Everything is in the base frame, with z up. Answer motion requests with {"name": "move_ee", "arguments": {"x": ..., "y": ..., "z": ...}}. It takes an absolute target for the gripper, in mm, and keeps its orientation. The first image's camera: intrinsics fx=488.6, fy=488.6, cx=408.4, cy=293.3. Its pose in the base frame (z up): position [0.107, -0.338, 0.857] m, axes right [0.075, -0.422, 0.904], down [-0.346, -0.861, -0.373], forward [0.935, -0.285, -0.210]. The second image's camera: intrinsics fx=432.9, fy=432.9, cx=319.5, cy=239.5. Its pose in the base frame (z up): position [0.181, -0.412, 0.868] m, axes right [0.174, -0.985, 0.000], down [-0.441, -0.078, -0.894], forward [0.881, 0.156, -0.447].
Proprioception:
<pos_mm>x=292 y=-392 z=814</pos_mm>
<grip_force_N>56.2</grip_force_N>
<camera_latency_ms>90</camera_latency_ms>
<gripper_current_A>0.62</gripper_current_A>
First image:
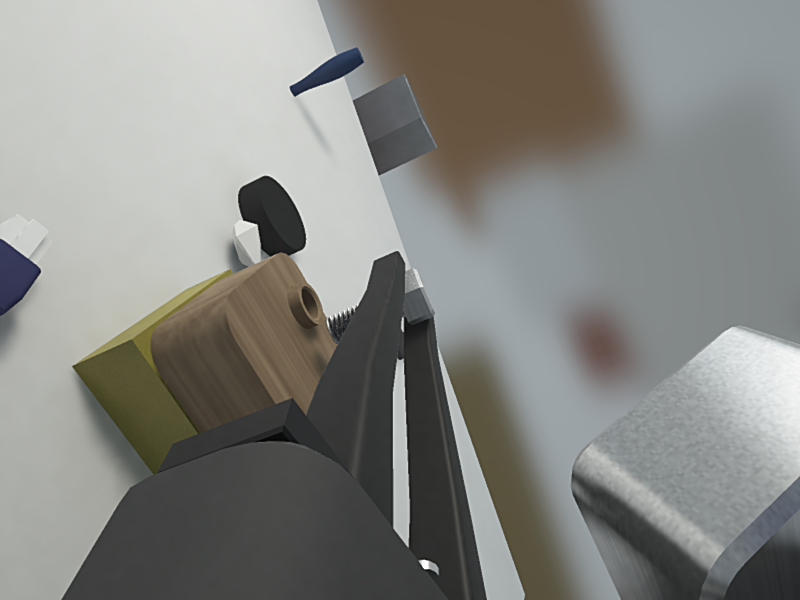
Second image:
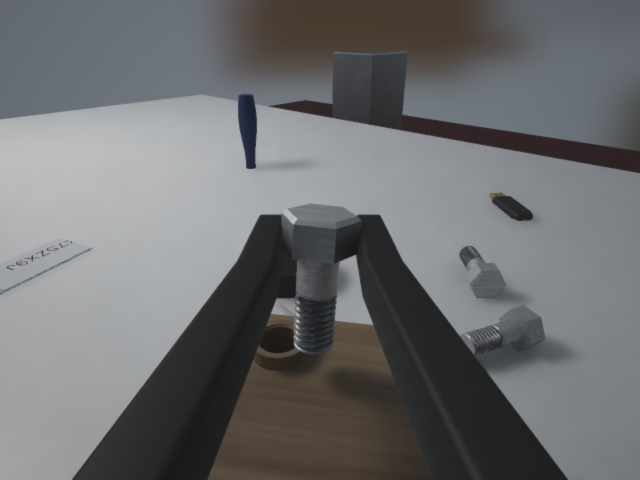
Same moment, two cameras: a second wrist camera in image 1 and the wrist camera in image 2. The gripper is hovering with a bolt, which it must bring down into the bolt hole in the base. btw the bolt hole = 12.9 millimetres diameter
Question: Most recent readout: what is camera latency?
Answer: 90 ms
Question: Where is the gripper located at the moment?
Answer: x=292 y=-392 z=814
